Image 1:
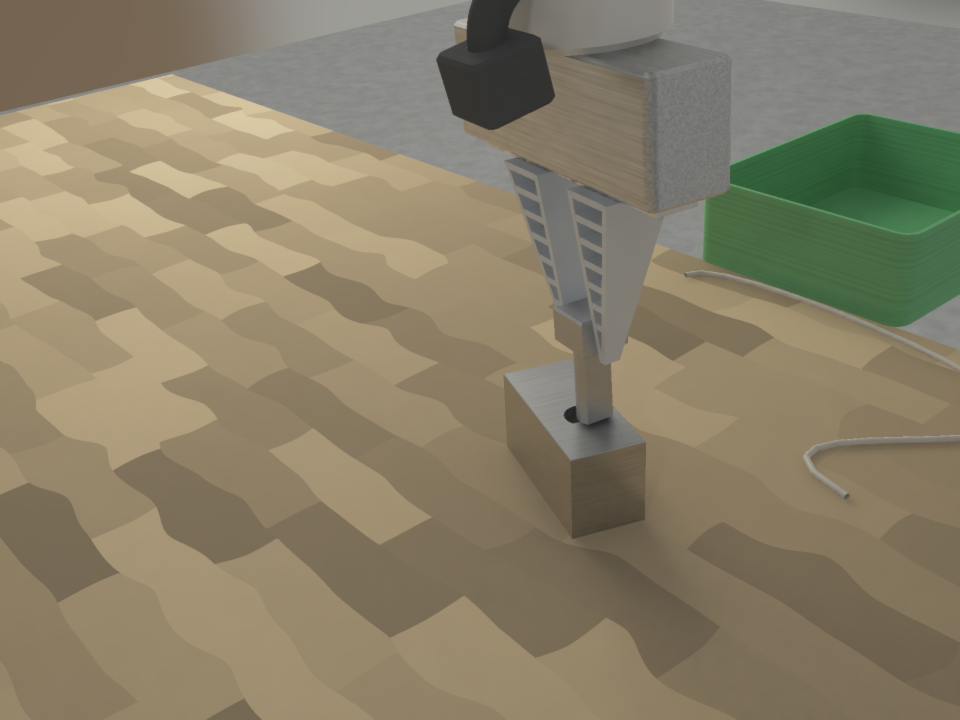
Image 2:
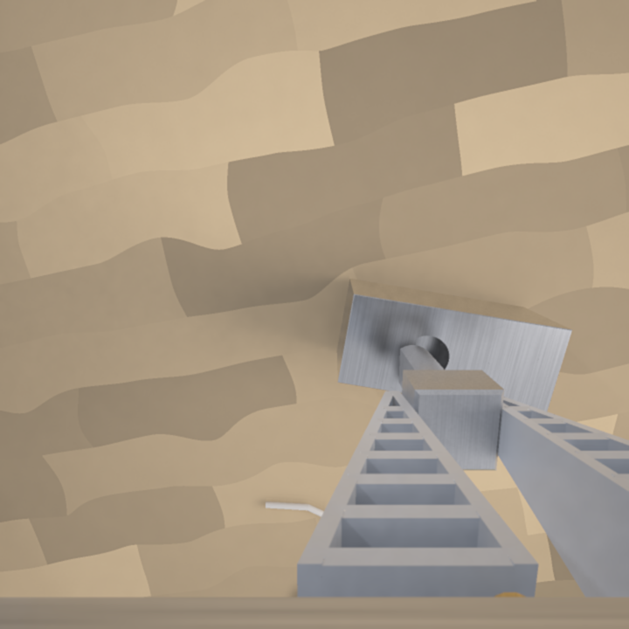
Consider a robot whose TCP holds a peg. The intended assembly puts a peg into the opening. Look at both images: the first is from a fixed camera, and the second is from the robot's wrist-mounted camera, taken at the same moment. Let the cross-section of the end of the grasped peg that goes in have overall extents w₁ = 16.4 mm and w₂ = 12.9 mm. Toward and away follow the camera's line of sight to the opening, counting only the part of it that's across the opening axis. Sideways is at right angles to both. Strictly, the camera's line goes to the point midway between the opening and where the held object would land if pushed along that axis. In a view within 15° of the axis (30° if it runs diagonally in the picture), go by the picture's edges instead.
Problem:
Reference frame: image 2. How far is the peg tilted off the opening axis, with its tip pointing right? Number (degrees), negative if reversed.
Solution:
-3

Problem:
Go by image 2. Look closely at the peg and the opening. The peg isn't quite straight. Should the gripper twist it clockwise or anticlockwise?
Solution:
clockwise

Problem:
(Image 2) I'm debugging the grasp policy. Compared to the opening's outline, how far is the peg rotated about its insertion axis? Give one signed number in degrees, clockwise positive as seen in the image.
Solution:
-9°
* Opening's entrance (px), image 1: [582, 414]
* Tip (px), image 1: [594, 415]
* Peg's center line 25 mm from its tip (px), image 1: [592, 367]
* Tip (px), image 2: [411, 365]
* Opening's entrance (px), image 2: [426, 357]
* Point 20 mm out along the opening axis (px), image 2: [439, 376]
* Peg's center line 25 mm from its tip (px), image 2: [428, 390]
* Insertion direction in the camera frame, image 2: [0.04, -0.22, 0.97]
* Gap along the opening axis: 1 mm
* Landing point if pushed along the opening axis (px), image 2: [411, 364]
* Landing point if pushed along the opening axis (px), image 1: [594, 418]

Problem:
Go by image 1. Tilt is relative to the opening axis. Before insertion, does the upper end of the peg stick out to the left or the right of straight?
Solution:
left

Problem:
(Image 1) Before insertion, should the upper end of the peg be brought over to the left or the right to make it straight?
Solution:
right
